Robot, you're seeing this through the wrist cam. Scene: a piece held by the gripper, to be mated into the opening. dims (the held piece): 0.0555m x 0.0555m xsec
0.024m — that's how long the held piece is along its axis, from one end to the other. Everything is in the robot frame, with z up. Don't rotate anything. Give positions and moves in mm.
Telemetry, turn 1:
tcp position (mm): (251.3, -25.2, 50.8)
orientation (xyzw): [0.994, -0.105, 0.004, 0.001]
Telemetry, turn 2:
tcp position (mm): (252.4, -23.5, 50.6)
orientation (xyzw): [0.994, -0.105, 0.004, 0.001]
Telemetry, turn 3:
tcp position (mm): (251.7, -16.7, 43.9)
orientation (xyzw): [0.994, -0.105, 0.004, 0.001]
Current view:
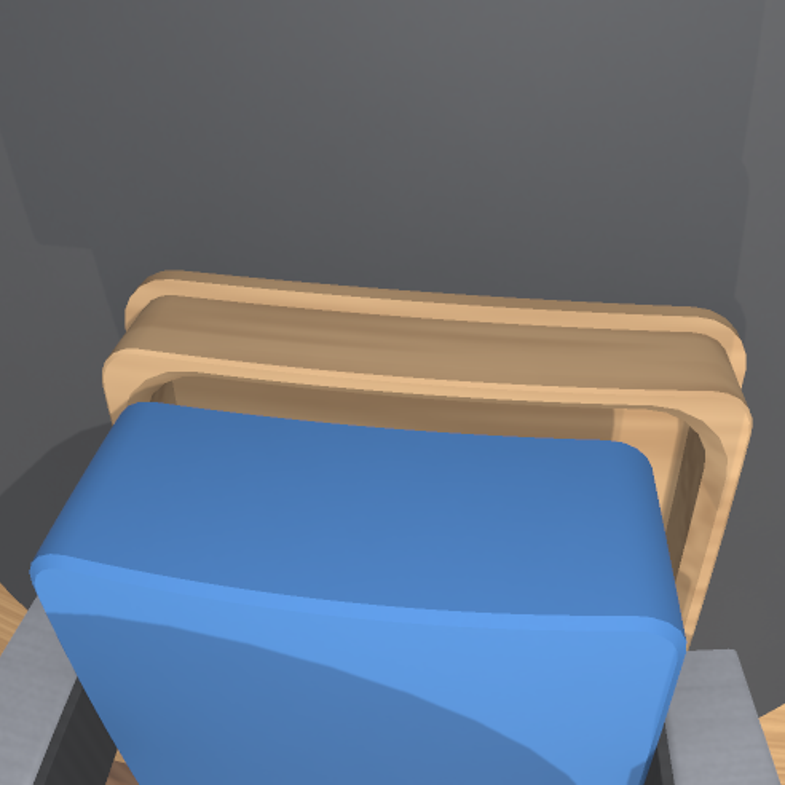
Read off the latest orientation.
[0.994, -0.105, 0.004, 0.001]
